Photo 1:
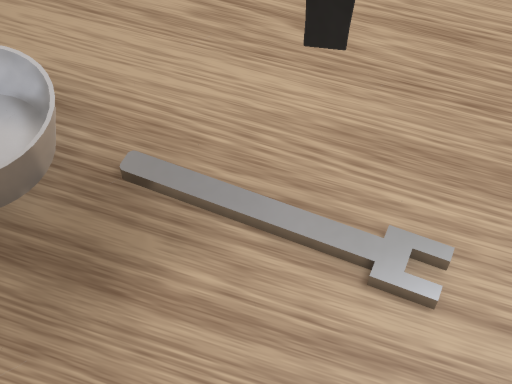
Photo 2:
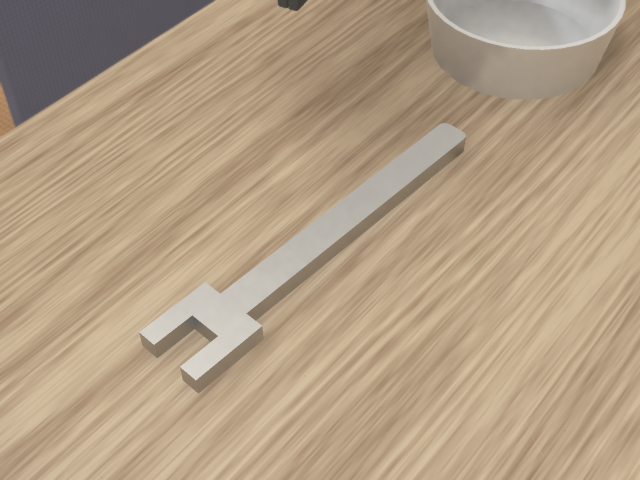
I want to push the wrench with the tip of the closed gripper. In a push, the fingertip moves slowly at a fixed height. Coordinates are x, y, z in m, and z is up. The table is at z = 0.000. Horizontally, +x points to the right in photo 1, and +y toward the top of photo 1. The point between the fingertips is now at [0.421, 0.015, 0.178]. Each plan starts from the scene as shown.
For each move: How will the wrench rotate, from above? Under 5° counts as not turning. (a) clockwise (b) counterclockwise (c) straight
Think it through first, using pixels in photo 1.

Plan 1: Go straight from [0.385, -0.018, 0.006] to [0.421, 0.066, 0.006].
Center of mass: [291, 223]
Path: [253, 264] to [301, 169]
Looking along the push, its line passes 0.012 m left of the center of mass.
Pushing on the left turns it clockwise.
Answer: a

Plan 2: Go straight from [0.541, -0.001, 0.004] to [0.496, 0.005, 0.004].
Center of mass: [291, 223]
Path: [473, 246] to [409, 239]
Looking along the push, its line passes 0.001 m left of the center of mass.
That leaves almost no lever to turn it.
Answer: c

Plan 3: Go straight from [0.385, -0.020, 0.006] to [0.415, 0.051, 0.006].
Center of mass: [291, 223]
Path: [252, 267] to [293, 185]
Looking along the push, its line passes 0.012 m left of the center of mass.
Pushing on the left turns it clockwise.
Answer: a

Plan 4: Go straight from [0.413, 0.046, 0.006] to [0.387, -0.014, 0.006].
Center of mass: [291, 223]
Path: [290, 190] to [256, 258]
Looking along the push, its line passes 0.012 m right of the center of mass.
Pushing on the right turns it counterclockwise.
Answer: b

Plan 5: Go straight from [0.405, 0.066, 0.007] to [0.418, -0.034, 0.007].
Center of mass: [291, 223]
Path: [279, 167] to [301, 285]
Looking along the push, its line passes 0.001 m right of the center of mass.
The fingertip meets that side 31° from head-on, so it slides along it, and the force ends up right of the center of mass.
That turns it counterclockwise.
Answer: b

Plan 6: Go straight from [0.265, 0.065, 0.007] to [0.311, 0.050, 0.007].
Center of mass: [291, 223]
Path: [92, 167] to [152, 183]
The line of the push goes through the center of mass.
That leaves almost no lever to turn it.
Answer: c
